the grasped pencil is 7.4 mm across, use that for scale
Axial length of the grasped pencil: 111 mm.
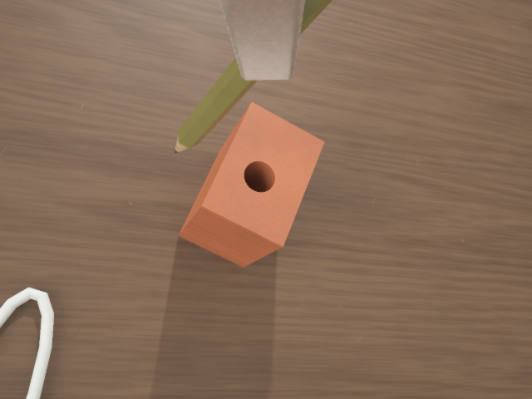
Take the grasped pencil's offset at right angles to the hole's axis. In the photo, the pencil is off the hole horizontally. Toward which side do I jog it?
The right side
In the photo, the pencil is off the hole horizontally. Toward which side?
The left side
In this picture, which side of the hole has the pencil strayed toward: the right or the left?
It has strayed toward the left.
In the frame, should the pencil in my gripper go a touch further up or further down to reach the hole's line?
down
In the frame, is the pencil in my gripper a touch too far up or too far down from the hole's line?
up
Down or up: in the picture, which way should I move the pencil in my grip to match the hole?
down
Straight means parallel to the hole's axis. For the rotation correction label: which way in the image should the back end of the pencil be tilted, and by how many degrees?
Left, 8°
